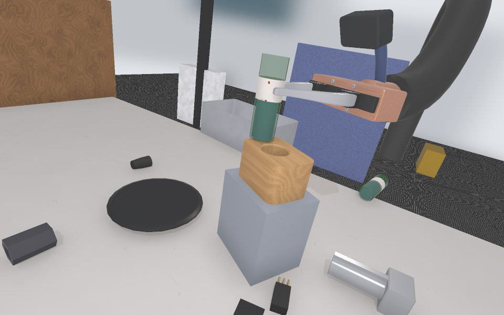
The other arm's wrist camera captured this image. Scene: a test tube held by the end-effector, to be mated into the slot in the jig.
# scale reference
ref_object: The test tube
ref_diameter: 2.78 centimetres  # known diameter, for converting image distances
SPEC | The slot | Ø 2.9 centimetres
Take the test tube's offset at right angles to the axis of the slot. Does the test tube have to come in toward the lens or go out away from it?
in
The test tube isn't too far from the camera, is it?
Yes, it is.
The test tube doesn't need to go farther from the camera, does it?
No, it doesn't.
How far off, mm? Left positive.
16.9 mm
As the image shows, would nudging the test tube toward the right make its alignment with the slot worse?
No
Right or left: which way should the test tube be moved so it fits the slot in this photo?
right
